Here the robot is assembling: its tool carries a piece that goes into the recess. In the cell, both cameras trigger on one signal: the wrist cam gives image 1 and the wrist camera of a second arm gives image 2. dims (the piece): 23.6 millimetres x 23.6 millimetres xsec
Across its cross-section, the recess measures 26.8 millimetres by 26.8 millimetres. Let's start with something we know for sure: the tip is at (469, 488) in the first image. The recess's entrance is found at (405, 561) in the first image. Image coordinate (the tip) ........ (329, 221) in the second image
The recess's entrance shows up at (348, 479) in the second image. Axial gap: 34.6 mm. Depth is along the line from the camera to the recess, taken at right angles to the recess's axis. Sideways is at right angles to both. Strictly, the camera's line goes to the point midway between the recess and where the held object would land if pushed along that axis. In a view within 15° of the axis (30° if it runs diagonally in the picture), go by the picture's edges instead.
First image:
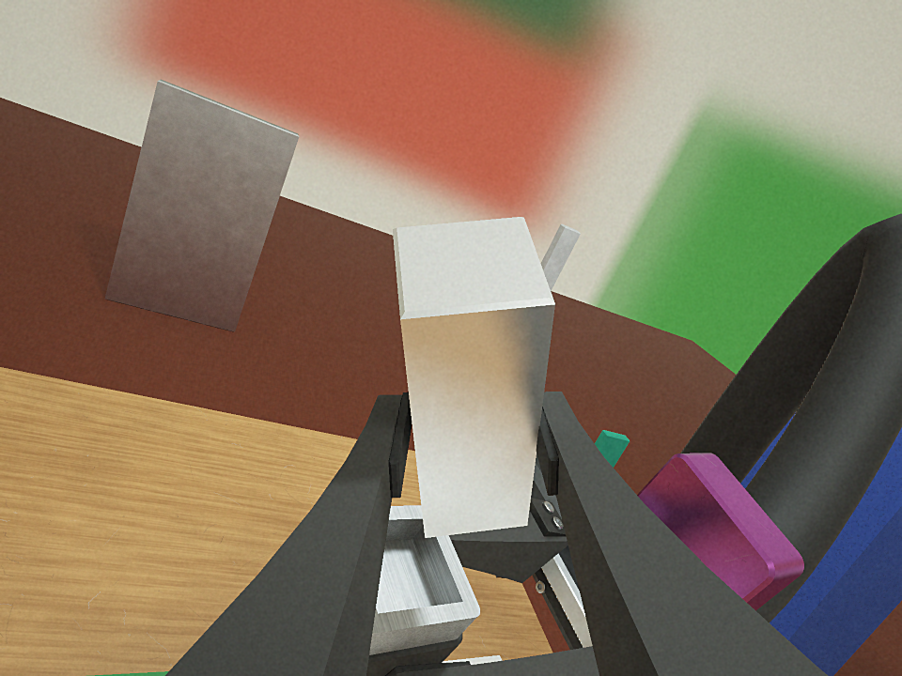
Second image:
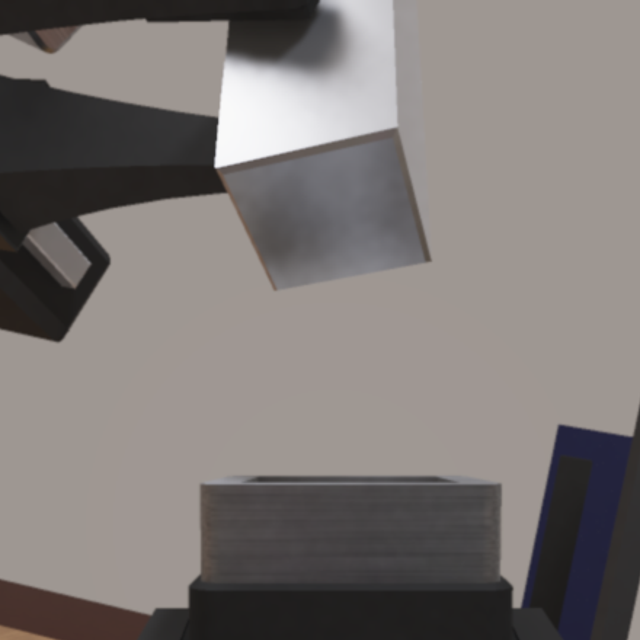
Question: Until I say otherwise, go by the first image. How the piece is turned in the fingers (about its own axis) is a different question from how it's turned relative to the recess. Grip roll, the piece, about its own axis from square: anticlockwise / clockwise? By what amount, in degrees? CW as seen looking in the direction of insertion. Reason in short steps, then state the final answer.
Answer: Across its tip, its midline runs from (424, 493) to (514, 483)
Square in the fingers, that would run from (424, 489) to (514, 487)
So it's rolled about 6° anticlockwise
=> Anticlockwise, 6 deg
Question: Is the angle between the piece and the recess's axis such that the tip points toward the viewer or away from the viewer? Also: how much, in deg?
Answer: Away, 27 deg
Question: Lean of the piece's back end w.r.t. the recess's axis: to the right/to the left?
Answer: Left
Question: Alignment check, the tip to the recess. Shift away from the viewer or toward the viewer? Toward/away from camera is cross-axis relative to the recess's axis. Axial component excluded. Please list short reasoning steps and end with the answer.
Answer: The first image: tip at (469, 488), recess at (405, 561)
The second image: tip at (329, 221), recess at (348, 479)
Let g be the gap along the axis, d the offset away from the first image's camera, and s the offset to the right in the first image
s ≈ 1.4 mm
In the first image it looks 22.3 mm out along the axis: 0.7 g + 0.72 d = 22.3
In the second image it looks 34.6 mm out along the axis: 1.0 g - 0.02 d - 0.02 s = 34.6
Solving: g = 34.6 mm, d = -2.6 mm
=> Away
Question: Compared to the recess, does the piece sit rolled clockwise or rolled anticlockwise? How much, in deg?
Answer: Clockwise, 15 deg
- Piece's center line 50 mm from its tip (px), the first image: (468, 344)
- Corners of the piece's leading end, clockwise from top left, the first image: (420, 456), (505, 446), (523, 524), (428, 536)
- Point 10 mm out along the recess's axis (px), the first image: (422, 539)
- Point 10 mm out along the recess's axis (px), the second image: (348, 405)
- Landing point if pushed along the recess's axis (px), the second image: (329, 479)
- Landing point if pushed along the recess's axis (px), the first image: (405, 570)
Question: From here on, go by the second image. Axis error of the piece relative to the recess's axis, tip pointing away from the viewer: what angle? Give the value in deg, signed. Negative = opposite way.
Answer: -33
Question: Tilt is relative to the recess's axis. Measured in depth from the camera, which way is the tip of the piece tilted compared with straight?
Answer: Toward the camera
